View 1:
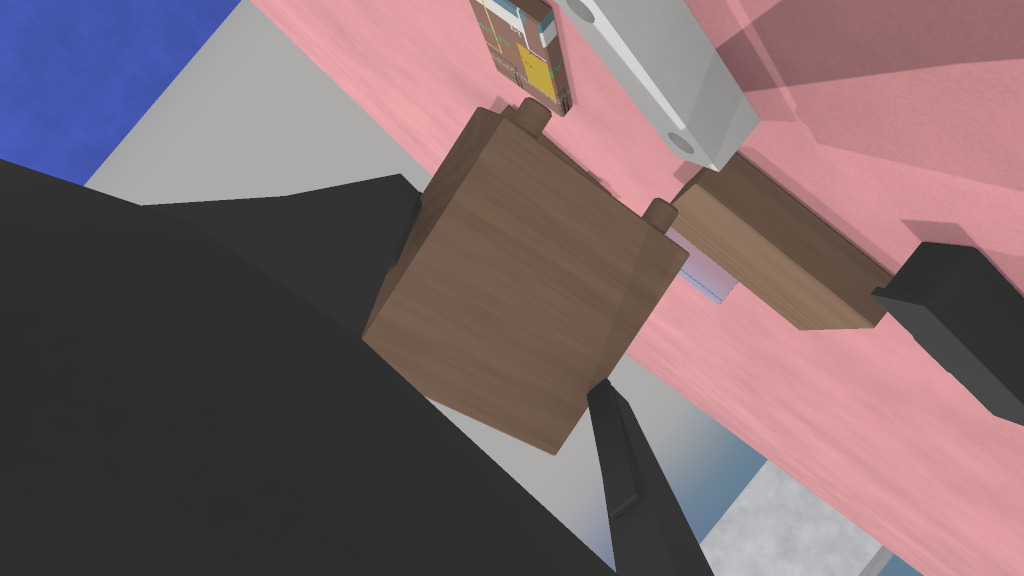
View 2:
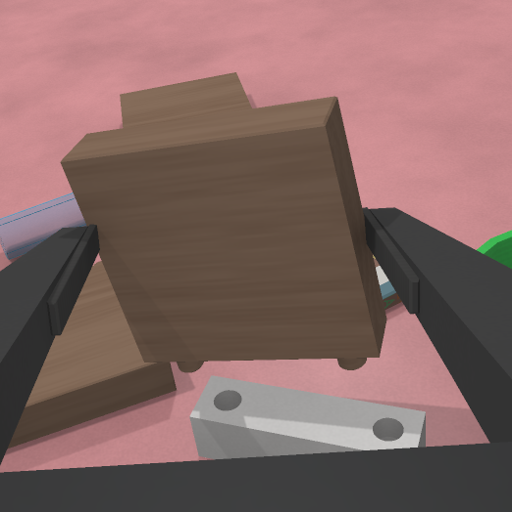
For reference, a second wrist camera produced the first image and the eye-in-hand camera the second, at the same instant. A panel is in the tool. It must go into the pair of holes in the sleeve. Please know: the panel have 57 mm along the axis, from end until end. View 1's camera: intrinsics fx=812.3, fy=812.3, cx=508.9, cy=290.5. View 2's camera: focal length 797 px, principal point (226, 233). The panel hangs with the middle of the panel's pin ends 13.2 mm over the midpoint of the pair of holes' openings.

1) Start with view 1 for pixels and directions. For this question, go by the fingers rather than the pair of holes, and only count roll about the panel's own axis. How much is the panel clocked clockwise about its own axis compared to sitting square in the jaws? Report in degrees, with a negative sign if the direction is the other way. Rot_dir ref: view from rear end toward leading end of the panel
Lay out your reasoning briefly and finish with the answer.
Across its leading end, its midline runs from (528, 95) to (676, 210)
Square in the fingers, that would run from (517, 93) to (693, 216)
So it's rolled about 19° clockwise
So: 19

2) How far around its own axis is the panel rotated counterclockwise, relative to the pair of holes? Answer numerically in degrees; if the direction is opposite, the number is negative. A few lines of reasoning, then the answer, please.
Across its leading end, its midline runs from (528, 95) to (676, 210)
Matched to the pair of holes, that would run from (533, 97) to (671, 208)
So it's rolled about 5° counterclockwise
So: 5

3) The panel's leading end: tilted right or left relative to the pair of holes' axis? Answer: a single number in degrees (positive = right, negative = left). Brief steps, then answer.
Leading end at (608, 157)
50 mm back along its center line: (468, 370)
If it were straight, that would be at (443, 356)
The difference has a component of 28.9 px right
At about 5.12 px/mm, that's 28.9 / 5.12 = 5.6 mm
Its rear end leans asin(5.6 / 50) = 6° that way, so its leading end points left
So: -6

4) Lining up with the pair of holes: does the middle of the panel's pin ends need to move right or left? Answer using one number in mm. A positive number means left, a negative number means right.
5.4

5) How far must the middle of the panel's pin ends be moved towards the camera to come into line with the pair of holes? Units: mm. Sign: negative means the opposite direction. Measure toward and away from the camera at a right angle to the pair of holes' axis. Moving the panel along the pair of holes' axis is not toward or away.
4.5

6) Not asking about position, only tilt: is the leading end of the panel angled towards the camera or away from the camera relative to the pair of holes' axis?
towards

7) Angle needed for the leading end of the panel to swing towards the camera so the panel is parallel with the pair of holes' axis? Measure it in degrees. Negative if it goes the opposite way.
-6
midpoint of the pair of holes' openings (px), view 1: (634, 81)
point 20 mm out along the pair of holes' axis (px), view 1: (567, 162)
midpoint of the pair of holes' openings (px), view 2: (304, 414)
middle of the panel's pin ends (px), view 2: (269, 364)
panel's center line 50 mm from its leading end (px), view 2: (204, 162)
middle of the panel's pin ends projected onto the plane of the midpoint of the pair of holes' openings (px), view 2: (275, 407)
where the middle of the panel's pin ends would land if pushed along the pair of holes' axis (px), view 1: (650, 105)

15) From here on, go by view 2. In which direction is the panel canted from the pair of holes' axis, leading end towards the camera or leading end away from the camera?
towards

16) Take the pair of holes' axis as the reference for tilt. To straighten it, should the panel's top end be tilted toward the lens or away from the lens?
Toward the lens, 4 degrees.

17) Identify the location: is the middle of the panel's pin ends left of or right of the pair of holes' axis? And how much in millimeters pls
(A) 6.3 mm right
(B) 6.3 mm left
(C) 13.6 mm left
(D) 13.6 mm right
B
